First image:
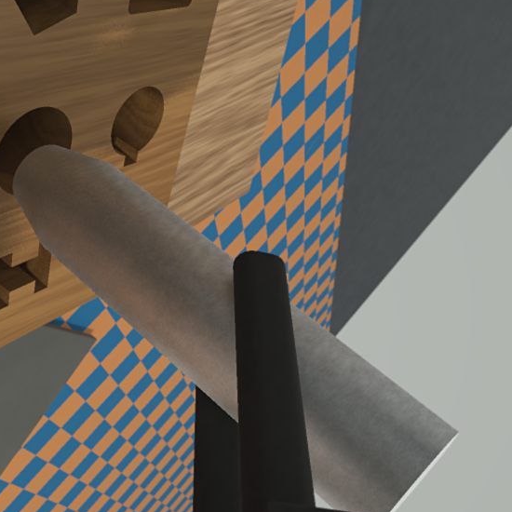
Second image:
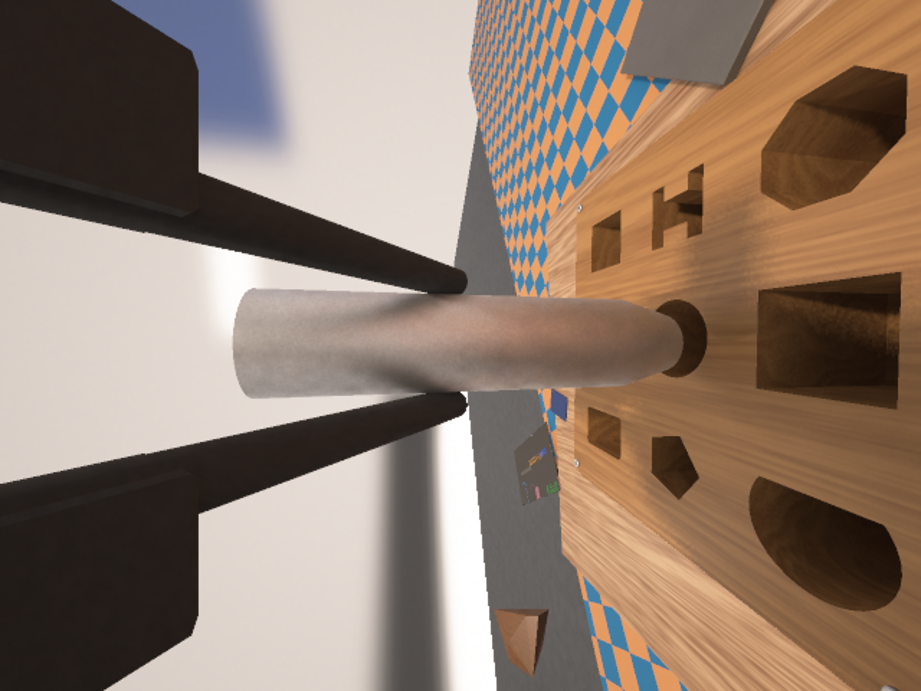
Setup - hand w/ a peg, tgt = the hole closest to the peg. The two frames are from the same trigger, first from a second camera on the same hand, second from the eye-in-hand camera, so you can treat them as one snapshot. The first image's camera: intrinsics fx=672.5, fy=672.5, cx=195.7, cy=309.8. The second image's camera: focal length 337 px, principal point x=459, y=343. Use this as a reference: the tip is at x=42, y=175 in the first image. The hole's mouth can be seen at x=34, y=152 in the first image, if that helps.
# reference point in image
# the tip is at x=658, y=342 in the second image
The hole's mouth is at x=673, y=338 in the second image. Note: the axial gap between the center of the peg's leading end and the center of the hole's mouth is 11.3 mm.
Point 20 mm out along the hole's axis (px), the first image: x=84, y=189
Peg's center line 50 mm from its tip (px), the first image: x=175, y=287
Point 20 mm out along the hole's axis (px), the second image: x=619, y=338
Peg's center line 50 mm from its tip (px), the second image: x=510, y=343
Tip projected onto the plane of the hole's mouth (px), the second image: x=690, y=342
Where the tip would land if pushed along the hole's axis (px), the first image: x=13, y=154
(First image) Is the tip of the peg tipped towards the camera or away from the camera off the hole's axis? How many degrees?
Away, 3 degrees
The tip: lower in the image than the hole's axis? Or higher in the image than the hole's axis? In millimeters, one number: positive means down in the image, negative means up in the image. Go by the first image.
3.8
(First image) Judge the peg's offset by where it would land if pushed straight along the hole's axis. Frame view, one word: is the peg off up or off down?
down
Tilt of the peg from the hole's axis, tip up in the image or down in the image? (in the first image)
Up
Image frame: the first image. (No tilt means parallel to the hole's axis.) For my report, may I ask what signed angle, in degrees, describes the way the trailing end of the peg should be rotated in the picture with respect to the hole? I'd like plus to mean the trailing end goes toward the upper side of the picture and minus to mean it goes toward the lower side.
+2°
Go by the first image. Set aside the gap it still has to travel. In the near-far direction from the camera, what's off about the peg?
It's too near the camera.
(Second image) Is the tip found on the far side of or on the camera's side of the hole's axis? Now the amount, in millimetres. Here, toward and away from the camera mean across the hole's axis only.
Camera's side, 7.1 mm
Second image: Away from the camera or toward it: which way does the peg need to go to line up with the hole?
away
